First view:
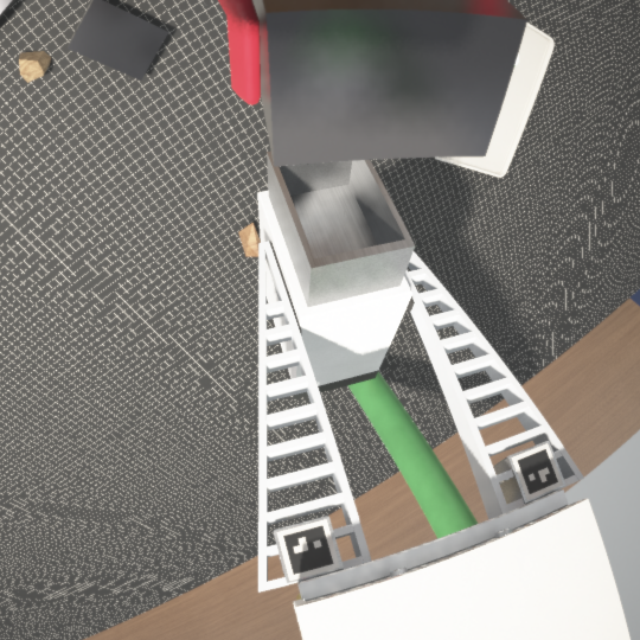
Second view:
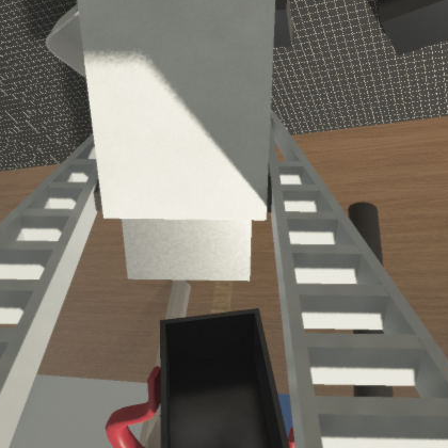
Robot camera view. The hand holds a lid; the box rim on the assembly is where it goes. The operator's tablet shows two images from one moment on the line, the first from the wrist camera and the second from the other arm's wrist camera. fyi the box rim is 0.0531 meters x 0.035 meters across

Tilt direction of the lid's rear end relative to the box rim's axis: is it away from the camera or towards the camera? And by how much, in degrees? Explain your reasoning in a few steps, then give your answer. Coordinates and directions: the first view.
Leading end at (350, 76)
10 mm back along its center line: (352, 37)
If it were straight, that would be at (353, 39)
The difference has a component of 1.2 px away from the camera
At about 2.23 px/mm, that's 1.2 / 2.23 = 0.5 mm
Its rear end leans asin(0.5 / 10) = 3° that way, so its leading end points towards the camera
Final answer: 3° away
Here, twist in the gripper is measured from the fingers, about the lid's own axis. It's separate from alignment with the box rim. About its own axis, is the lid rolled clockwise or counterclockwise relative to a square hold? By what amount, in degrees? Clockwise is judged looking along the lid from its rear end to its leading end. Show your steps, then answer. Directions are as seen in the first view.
Across its leading end, its midline runs from (258, 82) to (435, 75)
Square in the fingers, that would run from (276, 106) to (410, 54)
So it's rolled about 30° clockwise
Final answer: 30° clockwise
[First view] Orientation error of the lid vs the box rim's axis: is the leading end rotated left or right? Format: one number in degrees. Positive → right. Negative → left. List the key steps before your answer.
Leading end at (350, 76)
10 mm back along its center line: (352, 37)
If it were straight, that would be at (353, 39)
The difference has a component of 1.2 px left
At about 4.77 px/mm, that's 1.2 / 4.77 = 0.3 mm
Its rear end leans asin(0.3 / 10) = 2° that way, so its leading end points right
Final answer: 2
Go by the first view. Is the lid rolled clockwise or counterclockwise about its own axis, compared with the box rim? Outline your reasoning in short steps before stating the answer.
Across its leading end, its midline runs from (258, 82) to (435, 75)
Matched to the box rim, that would run from (260, 89) to (430, 69)
So it's rolled about 9° clockwise
Final answer: Clockwise
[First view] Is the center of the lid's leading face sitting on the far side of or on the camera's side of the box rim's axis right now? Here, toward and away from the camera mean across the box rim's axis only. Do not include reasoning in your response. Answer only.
Camera's side
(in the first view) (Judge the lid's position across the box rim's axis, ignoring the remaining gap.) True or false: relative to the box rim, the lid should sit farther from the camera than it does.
True
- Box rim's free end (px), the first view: (337, 194)
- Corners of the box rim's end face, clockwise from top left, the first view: (266, 152), (357, 136), (415, 246), (311, 268)
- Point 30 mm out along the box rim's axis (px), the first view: (345, 127)
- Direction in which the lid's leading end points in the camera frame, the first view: [0.07, 0.48, 0.87]
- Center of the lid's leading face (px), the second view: (218, 389)
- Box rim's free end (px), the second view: (195, 216)
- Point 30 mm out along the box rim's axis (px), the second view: (197, 282)
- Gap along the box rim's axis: 61.5 mm
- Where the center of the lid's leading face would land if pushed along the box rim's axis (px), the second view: (217, 255)
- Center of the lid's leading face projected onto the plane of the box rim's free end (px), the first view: (331, 238)
